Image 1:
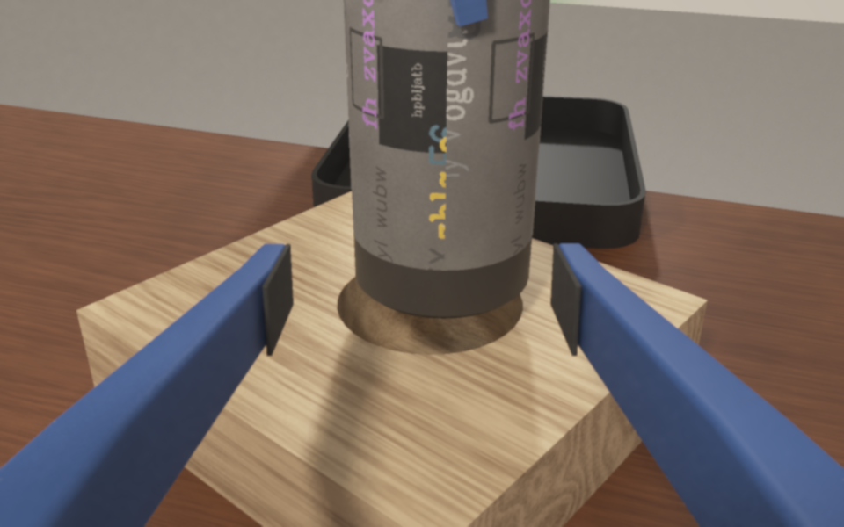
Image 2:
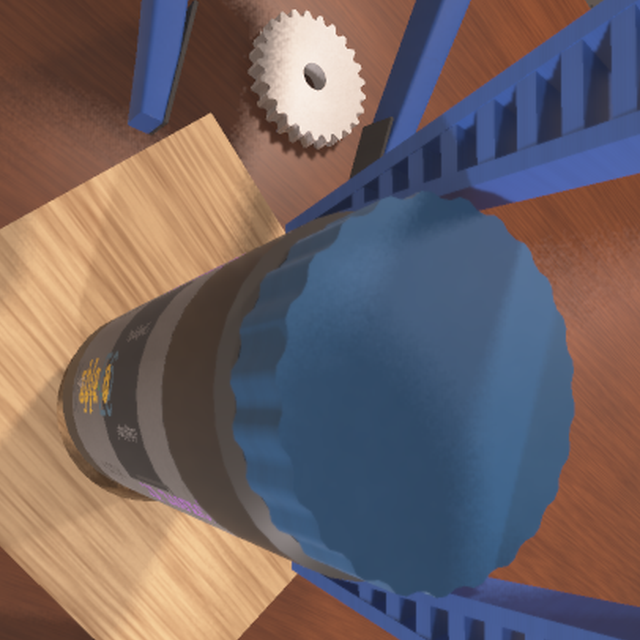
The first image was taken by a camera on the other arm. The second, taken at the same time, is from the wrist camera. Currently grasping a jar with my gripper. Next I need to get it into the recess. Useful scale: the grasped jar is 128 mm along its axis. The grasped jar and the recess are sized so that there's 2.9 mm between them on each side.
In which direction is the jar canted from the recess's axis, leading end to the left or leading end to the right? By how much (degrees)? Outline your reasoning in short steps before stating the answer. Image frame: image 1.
Leading end at [441, 275]
50 mm back along its center line: [444, 126]
If it were straight, that would be at [444, 126]
The difference has a component of 0.1 px to the right
At about 3.43 px/mm, that's 0.1 / 3.43 = 0.0 mm
Its tail end leans asin(0.0 / 50) = 0° that way
So: 0°
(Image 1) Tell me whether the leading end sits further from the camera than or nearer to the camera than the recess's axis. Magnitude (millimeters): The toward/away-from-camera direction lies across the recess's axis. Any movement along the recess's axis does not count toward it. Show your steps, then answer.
Image 1: leading end at [441, 275], recess at [429, 301]
Image 2: leading end at [157, 400], recess at [157, 408]
Let g be the gap along the axis, d the offset away from image 1's camera, and s the offset to the right in image 1
s ≈ 3.8 mm
In image 1 it looks 8.4 mm out along the axis: 0.85 g + 0.52 d = 8.4
In image 2 it looks -2.7 mm across the axis (down is positive): 0.99 d - 0.17 s = -2.7
Solving: g = 11.2 mm, d = -2.1 mm
So: 2.1 mm nearer
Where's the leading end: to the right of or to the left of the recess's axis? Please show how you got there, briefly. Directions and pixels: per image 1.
Leading end at [441, 275], recess at [429, 301]
Gap along the axis ≈ 11.1 mm
Pushed straight in, it lands at [441, 304]
Its miss has a component of 11.6 px to the right
Scale that way ≈ 3.04 px/mm
Offset = 11.6 / 3.04 = 3.8 mm
So: Right
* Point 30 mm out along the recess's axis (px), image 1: [430, 219]
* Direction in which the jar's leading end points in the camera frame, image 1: [0.00, 0.88, 0.48]
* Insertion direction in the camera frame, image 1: [0.00, 0.88, 0.48]
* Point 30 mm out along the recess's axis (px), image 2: [188, 409]
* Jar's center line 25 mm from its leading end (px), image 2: [184, 399]
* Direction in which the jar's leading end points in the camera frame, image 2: [-0.55, 0.00, 0.84]
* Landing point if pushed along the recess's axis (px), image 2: [147, 400]
